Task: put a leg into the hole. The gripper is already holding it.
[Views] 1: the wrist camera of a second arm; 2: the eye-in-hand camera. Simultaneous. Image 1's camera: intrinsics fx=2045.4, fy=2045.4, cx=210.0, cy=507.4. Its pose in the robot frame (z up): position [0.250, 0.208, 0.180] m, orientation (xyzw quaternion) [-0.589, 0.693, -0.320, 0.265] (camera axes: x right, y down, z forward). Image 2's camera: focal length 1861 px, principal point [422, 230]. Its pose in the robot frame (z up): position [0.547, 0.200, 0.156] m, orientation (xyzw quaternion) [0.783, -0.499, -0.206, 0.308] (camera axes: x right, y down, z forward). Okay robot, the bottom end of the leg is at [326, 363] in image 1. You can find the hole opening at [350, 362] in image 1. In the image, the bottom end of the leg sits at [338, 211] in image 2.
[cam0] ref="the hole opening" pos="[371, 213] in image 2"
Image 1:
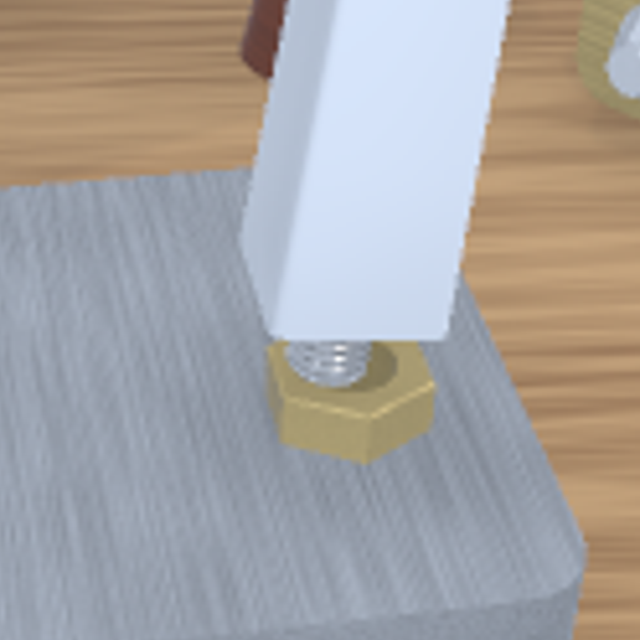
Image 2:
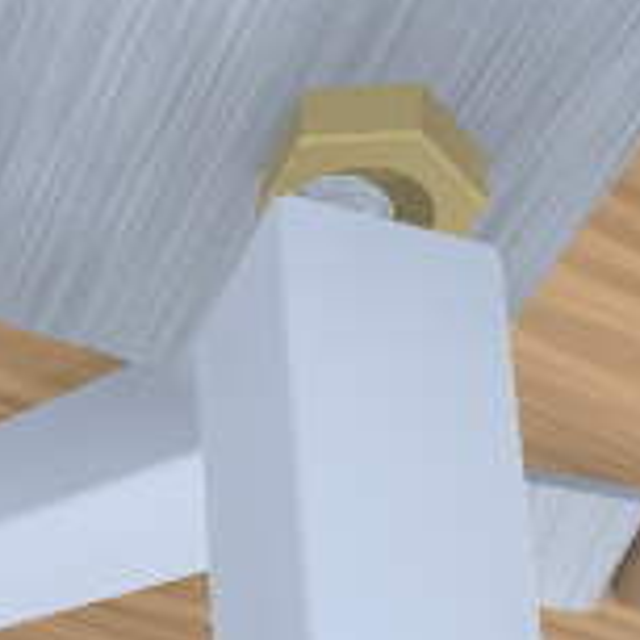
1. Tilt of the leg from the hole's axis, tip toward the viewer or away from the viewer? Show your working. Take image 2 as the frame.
If it were straight, the leg would be seen about 43° from end-on
It's seen about 45° from end-on
Its tail end leans 45 - 43 = 2° away from the viewer, so its tip points toward the viewer
Answer: toward
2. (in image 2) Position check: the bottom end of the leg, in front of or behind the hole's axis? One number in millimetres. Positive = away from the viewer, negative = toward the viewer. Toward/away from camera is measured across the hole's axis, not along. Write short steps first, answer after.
Image 2: tip at [338, 211], hole at [371, 213]
Image 1: tip at [326, 363], hole at [350, 362]
Let g be the gap along the axis, d the offset away from image 2's camera, and s the offset to the right in image 2
s ≈ -3.1 mm
In image 2 it looks 0.0 mm out along the axis: 0.68 g + 0.73 d + 0.01 s = 0.0
In image 1 it looks -0.2 mm out along the axis: 0.8 g - 0.49 d + 0.35 s = -0.2
Solving: g = 0.7 mm, d = -0.6 mm
Answer: -0.6
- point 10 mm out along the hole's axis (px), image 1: [354, 293]
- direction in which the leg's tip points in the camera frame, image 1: [-0.12, 0.76, 0.63]
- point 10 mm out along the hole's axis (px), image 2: [367, 292]
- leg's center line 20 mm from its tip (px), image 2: [352, 382]
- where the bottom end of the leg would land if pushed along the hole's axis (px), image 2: [338, 206]
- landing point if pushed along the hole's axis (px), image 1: [325, 367]
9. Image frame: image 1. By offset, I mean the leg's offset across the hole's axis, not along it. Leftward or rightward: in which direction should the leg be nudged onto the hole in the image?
Rightward
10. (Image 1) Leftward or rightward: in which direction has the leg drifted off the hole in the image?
Leftward
